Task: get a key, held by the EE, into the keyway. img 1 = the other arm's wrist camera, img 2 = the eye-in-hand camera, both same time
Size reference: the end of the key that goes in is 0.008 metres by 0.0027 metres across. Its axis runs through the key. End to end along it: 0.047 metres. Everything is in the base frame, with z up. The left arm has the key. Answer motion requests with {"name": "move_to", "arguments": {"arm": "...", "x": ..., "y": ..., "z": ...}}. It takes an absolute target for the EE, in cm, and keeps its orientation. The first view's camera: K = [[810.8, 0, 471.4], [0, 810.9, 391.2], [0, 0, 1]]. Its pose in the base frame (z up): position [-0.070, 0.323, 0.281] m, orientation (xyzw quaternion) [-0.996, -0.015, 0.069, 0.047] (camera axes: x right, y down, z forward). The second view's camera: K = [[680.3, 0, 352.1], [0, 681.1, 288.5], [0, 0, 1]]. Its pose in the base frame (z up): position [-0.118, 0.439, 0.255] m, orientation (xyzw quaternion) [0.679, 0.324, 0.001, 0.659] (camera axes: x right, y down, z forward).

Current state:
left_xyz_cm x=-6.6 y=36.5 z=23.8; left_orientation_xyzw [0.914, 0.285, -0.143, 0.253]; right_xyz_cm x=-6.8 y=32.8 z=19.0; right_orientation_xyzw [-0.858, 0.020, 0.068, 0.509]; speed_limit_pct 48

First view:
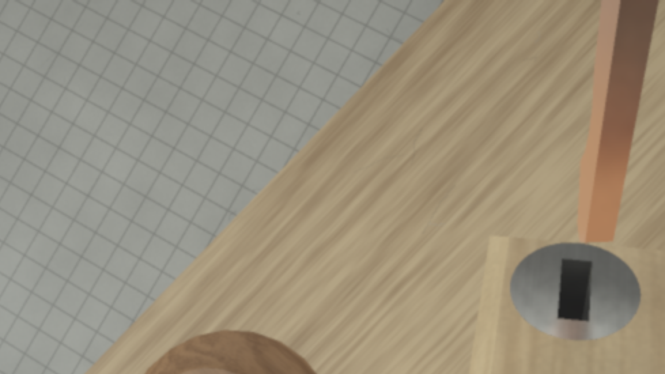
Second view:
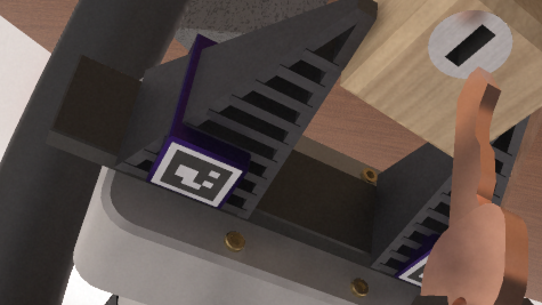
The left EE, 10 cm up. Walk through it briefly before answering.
Now at x=-6.6 y=36.5 z=23.8
Move by x=0.0 y=0.0 z=10.0
x: -6.6 + 0.0 = -6.6
y: 36.5 + 0.0 = 36.5
z: 23.8 + 10.0 = 33.8
=> {"name": "move_to", "arguments": {"arm": "left", "x": -6.6, "y": 36.5, "z": 33.8}}

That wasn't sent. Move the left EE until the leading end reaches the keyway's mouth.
{"name": "move_to", "arguments": {"arm": "left", "x": -6.8, "y": 36.0, "z": 23.2}}
